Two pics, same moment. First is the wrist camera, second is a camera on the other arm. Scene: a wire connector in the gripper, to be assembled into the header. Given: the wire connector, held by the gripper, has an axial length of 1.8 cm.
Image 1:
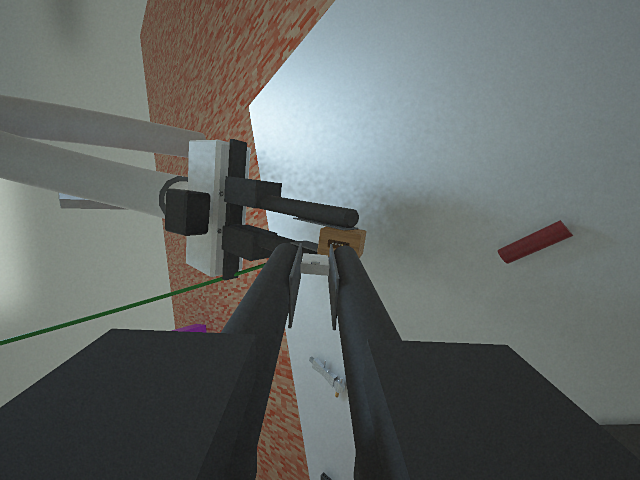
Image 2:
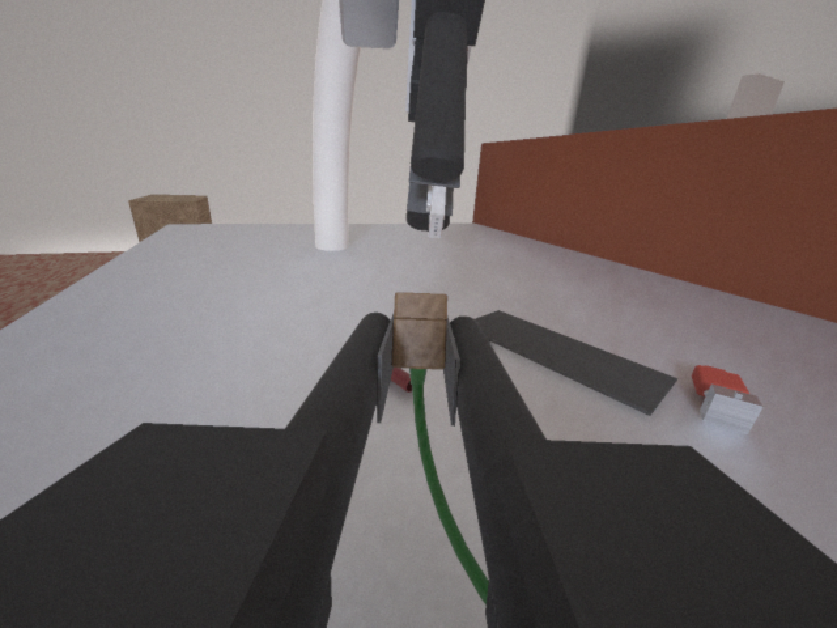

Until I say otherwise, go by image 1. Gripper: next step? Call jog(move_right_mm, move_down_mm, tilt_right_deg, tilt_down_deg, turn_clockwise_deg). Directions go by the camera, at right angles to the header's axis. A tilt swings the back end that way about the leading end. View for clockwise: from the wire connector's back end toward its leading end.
jog(6.4, -3.4, -18, -4, 2)
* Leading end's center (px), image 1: (315, 258)
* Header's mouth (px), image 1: (338, 245)
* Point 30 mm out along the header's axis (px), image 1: (324, 254)
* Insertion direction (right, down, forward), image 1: [0.30, -0.14, 0.94]
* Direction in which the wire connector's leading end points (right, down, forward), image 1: [0.00, -0.22, 0.97]
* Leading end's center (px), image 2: (436, 227)
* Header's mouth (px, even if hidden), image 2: (421, 298)
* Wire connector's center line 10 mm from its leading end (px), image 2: (437, 204)
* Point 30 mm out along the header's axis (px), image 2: (424, 217)
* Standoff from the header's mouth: 24 mm
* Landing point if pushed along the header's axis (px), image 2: (433, 296)
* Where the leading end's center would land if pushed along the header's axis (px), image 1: (328, 249)
